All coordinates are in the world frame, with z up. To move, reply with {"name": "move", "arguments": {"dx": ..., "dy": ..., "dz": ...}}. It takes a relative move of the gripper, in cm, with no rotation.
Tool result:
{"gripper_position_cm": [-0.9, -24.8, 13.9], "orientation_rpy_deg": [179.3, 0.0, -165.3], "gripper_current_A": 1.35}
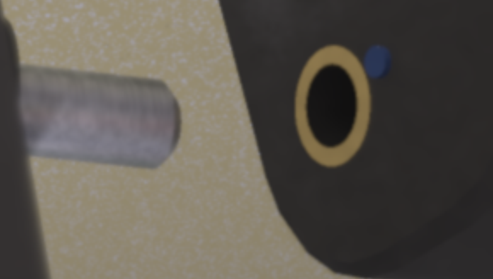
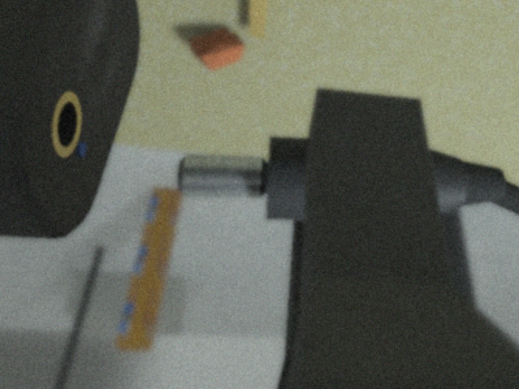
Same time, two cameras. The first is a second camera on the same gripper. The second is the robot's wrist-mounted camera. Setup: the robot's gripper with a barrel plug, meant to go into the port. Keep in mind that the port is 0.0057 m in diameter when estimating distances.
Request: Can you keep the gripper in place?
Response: {"name": "move", "arguments": {"dx": 0.0, "dy": 0.0, "dz": 0.0}}
